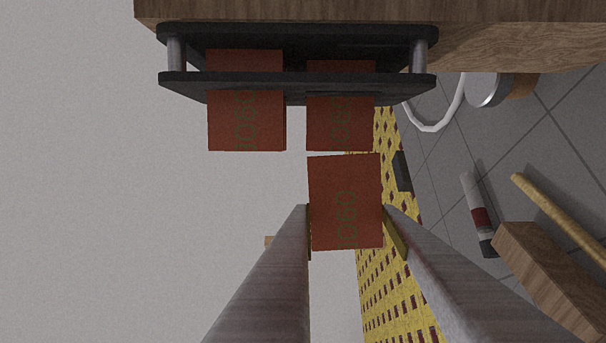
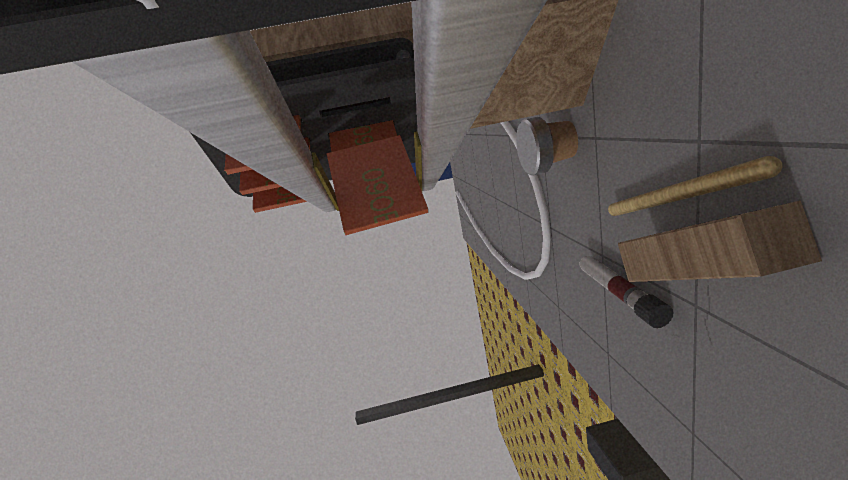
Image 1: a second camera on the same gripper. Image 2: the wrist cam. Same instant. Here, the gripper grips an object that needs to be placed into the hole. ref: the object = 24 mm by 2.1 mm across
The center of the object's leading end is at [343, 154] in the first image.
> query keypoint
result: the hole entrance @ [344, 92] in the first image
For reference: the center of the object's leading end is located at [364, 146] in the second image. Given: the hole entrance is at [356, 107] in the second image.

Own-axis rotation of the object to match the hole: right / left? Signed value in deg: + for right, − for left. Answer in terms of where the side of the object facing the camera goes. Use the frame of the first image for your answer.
0

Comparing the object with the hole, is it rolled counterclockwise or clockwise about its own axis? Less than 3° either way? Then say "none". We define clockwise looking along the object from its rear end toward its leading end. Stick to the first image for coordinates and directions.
none

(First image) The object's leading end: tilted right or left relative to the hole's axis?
left

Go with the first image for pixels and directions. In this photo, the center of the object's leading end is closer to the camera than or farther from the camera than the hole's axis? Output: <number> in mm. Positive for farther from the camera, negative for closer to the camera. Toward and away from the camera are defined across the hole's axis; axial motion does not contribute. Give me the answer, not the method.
0.1

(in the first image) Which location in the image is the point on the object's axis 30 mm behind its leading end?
[346, 243]

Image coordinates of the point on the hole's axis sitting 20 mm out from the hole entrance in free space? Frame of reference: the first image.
[343, 154]

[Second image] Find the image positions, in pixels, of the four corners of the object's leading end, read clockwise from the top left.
[326, 153], [399, 134], [400, 139], [328, 157]

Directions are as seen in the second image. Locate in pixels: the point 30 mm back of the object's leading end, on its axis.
[385, 216]

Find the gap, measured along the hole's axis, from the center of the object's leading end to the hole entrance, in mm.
20.1 mm

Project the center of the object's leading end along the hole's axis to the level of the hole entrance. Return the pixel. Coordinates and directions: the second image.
[356, 107]

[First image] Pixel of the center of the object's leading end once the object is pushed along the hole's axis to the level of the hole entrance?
[344, 92]
